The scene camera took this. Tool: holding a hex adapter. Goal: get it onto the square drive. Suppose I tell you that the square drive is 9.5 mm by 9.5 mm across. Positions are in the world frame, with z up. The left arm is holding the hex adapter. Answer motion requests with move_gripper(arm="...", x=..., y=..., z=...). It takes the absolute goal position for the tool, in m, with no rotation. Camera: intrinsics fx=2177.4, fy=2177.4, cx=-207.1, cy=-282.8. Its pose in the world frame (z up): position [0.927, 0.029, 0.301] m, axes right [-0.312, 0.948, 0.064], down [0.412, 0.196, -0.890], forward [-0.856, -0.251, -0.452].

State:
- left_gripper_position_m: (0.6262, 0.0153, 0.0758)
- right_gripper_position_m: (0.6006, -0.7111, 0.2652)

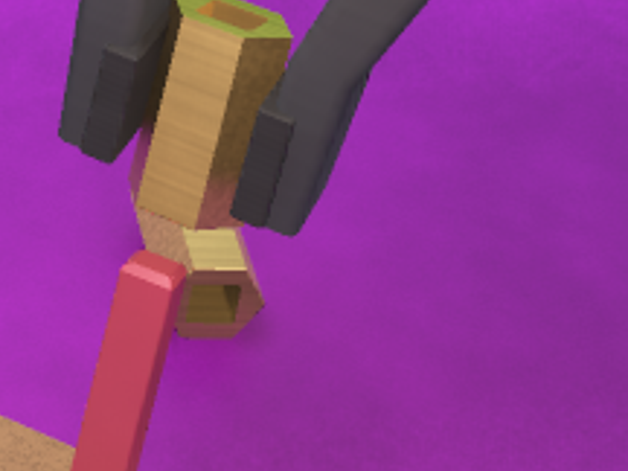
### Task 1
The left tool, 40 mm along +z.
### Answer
move_gripper(arm="left", x=0.6262, y=0.0153, z=0.1158)
